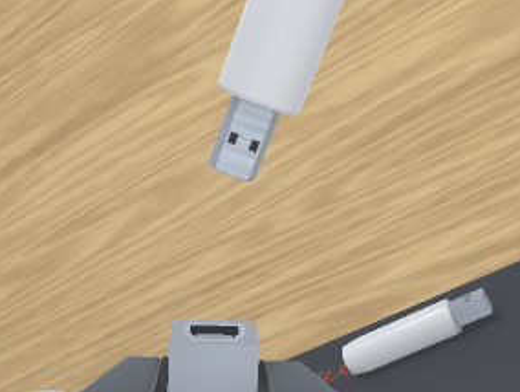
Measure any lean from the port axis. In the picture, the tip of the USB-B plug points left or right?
left
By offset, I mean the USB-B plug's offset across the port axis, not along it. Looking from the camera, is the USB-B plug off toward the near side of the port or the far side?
Near side
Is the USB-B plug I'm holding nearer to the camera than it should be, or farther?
It's nearer than it should be.
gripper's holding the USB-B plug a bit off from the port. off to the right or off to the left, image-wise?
to the right
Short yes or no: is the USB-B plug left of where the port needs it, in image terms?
No
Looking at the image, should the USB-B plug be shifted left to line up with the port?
Yes
